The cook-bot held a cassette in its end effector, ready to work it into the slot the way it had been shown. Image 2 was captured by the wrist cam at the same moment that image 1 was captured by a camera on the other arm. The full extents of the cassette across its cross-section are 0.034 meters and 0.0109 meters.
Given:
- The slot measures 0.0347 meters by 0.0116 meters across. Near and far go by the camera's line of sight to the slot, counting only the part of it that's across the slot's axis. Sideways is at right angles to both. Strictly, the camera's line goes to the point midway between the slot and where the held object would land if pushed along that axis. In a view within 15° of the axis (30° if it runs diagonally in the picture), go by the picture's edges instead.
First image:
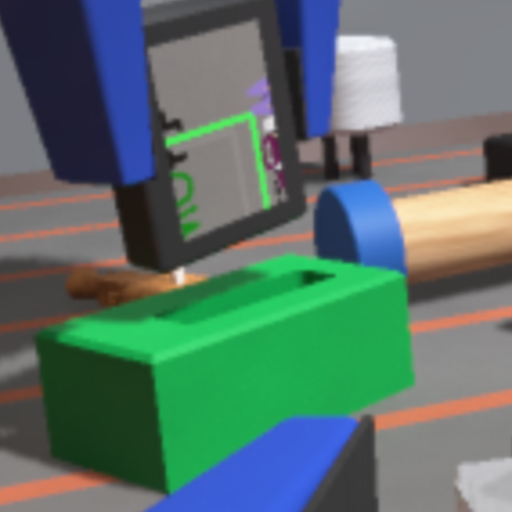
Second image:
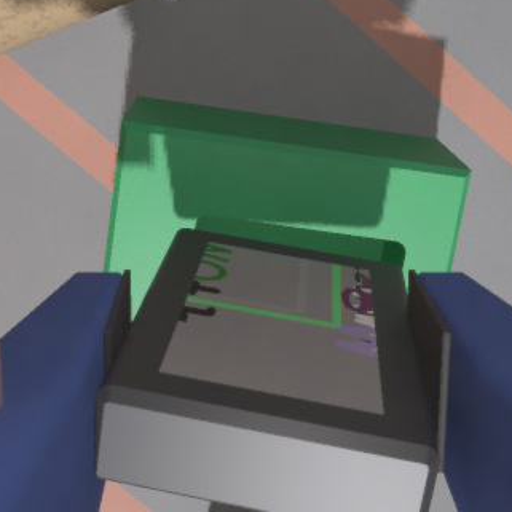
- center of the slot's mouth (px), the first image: (248, 295)
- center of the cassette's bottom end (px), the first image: (222, 240)
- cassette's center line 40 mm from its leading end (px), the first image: (184, 31)
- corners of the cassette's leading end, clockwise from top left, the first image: (134, 267), (274, 210), (303, 216), (164, 275)
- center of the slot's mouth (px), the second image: (297, 261)
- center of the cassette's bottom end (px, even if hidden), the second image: (284, 276)
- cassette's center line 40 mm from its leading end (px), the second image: (262, 439)
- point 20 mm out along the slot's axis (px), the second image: (308, 314)
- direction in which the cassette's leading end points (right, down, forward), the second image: [0.12, -0.22, 0.97]
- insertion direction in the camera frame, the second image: [0.00, -0.18, 0.98]
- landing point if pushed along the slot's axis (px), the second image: (280, 249)
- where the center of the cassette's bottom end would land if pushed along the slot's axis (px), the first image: (229, 298)

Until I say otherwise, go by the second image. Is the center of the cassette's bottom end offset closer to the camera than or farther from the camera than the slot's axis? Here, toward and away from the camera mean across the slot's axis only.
closer

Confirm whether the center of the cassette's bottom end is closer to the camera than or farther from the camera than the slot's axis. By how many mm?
closer, 3 mm

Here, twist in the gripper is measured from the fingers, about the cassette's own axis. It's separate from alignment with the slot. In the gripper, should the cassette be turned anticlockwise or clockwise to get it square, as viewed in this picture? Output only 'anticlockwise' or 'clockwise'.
anticlockwise

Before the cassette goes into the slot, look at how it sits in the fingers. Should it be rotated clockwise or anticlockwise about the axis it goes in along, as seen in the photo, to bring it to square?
It should be rotated anticlockwise.

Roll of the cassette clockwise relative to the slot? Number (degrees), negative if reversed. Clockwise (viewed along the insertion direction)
0

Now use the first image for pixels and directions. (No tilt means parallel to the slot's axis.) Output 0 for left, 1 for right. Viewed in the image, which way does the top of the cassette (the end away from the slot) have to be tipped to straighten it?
1

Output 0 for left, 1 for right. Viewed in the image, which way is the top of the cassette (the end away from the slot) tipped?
0

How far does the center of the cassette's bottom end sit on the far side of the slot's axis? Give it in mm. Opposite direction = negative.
-1
